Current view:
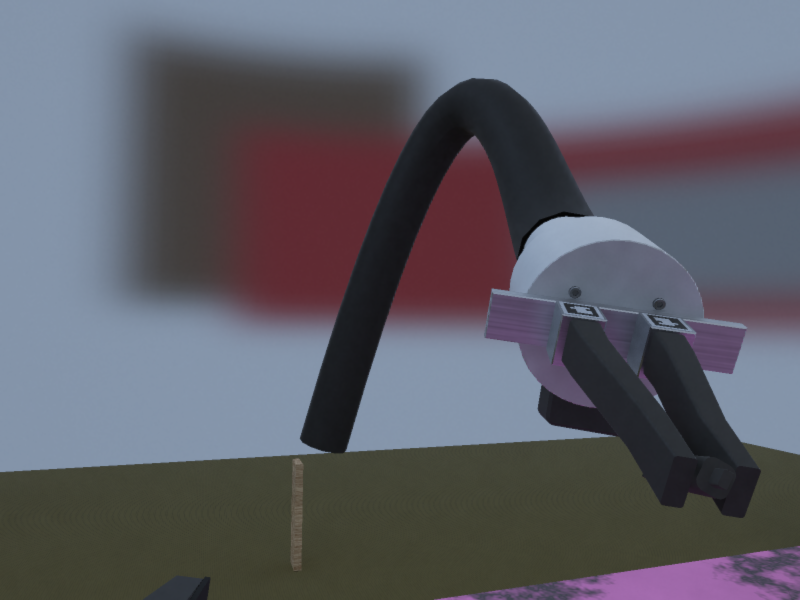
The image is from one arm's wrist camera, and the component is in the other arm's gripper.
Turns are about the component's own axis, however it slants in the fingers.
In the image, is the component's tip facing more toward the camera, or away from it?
toward
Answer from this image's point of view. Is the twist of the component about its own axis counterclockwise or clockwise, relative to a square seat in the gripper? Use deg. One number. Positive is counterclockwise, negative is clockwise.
-22
